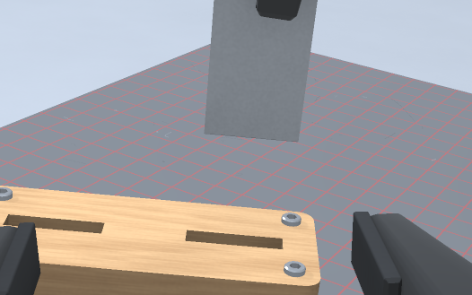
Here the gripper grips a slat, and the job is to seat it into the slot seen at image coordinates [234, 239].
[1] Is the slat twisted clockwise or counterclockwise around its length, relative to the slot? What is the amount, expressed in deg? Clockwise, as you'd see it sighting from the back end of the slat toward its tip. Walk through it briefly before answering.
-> Across its tip, its midline runs from (204, 129) to (297, 138)
Matched to the slot, that would run from (204, 129) to (297, 138)
So it's rolled about 0°
=> 0 degrees

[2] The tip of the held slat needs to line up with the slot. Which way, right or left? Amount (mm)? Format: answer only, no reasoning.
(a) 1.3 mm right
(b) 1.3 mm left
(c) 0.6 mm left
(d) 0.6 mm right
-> b

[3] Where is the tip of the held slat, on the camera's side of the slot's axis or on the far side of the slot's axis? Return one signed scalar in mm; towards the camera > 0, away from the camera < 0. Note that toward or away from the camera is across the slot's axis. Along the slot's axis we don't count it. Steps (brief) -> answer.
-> Tip at (251, 133), slot at (234, 239)
Gap along the axis ≈ 19.2 mm
Pushed straight in, it lands at (243, 209)
Its miss has a component of 30.9 px away from the camera
Scale that way ≈ 2.03 px/mm
Offset = 30.9 / 2.03 = 15.2 mm
=> -15.2

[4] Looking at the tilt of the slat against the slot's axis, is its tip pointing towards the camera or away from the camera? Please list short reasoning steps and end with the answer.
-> If it were straight, the slat would be seen about 68° from end-on
It's seen about 66° from end-on
Its back end leans 68 - 66 = 2° towards the camera, so its tip points away from the camera
=> away

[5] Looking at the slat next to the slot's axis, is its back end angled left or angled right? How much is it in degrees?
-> 0 degrees
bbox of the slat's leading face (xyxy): [204, 125, 298, 142]
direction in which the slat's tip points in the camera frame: [-0.08, 0.83, 0.54]
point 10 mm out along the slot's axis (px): (238, 199)
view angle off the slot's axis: 61 degrees
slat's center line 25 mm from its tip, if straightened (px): (262, 24)
